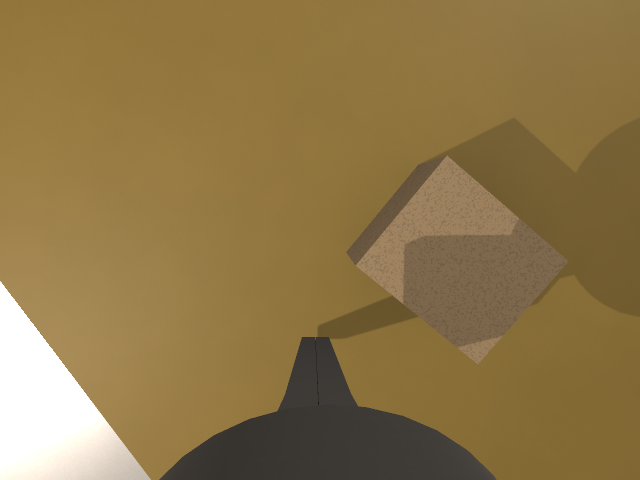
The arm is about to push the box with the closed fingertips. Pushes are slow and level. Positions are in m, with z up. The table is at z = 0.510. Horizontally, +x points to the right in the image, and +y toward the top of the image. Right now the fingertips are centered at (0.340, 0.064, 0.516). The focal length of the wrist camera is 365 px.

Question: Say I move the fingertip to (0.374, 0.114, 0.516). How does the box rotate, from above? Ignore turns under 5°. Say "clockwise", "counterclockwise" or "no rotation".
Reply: clockwise
